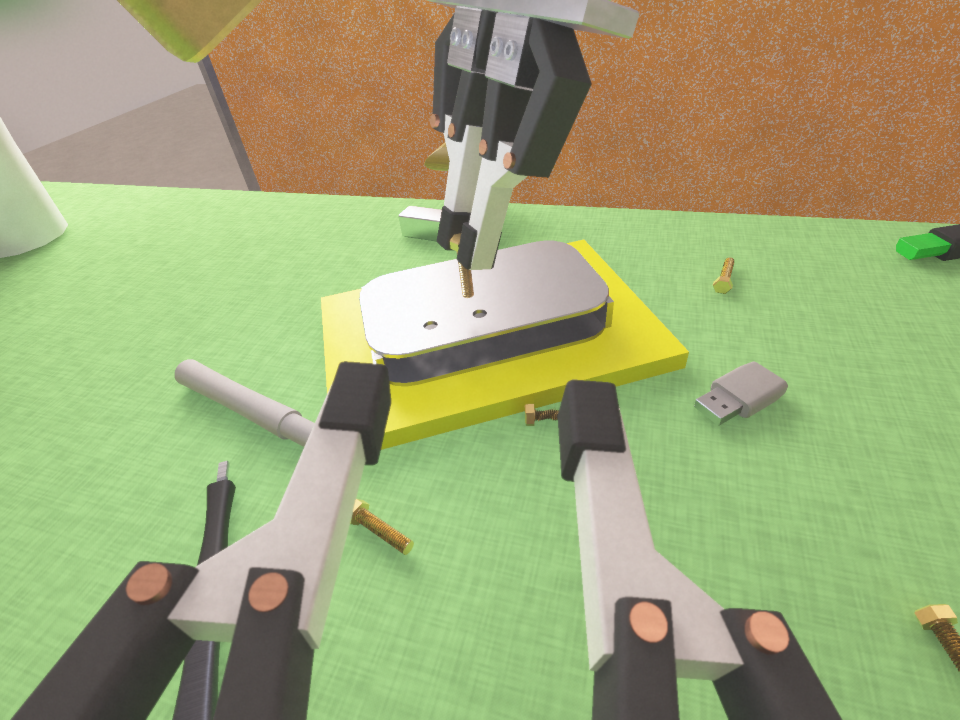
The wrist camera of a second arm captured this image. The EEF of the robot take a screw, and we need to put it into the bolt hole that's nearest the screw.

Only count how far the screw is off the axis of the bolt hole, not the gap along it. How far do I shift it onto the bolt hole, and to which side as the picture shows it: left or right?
4 mm to the right
